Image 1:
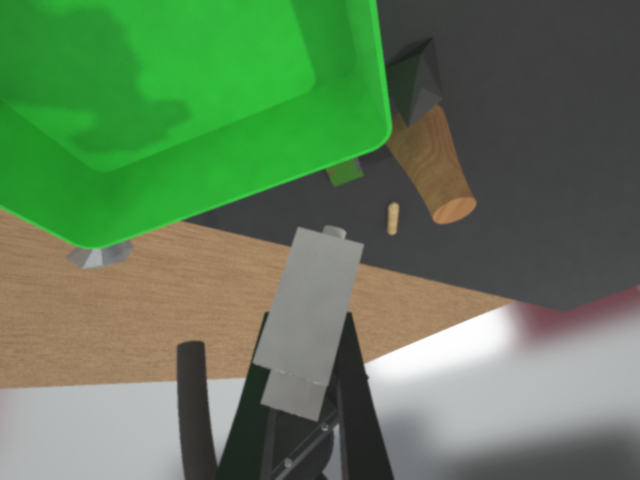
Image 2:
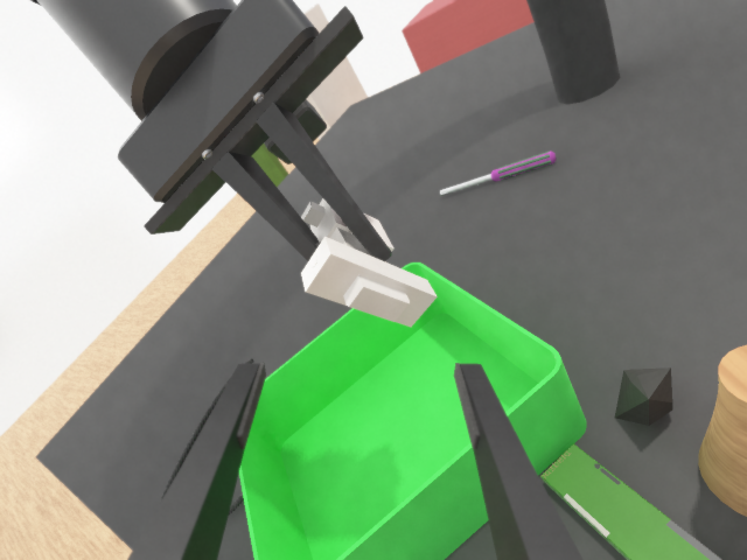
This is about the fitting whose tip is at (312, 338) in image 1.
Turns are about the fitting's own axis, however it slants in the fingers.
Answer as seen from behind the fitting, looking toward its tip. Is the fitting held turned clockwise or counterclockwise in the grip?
Clockwise
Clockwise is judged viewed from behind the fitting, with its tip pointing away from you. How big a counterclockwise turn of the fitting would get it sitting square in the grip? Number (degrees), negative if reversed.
16
